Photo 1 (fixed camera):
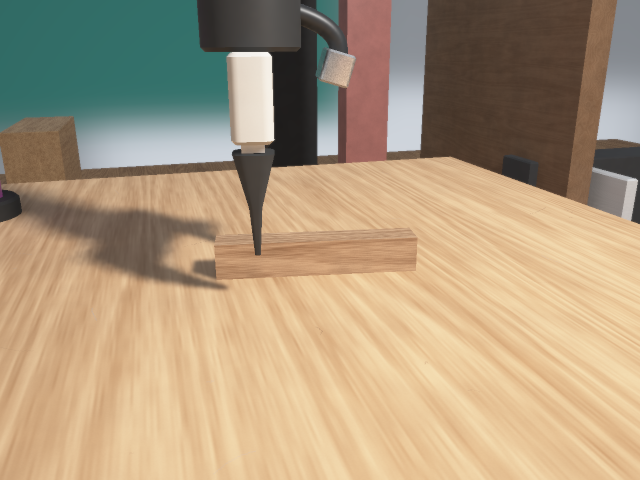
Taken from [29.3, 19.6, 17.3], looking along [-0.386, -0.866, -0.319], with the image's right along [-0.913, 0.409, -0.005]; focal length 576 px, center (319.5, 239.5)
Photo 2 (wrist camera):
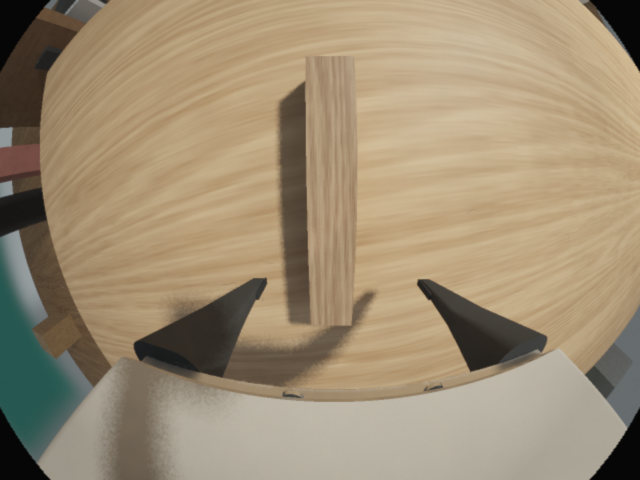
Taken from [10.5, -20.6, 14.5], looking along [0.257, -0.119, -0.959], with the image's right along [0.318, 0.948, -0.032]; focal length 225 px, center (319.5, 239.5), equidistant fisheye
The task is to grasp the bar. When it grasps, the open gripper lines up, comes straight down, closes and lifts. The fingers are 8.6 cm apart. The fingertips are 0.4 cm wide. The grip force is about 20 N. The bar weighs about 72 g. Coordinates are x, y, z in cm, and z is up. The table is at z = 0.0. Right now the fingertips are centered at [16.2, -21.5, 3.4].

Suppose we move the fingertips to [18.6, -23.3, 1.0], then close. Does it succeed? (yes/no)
yes
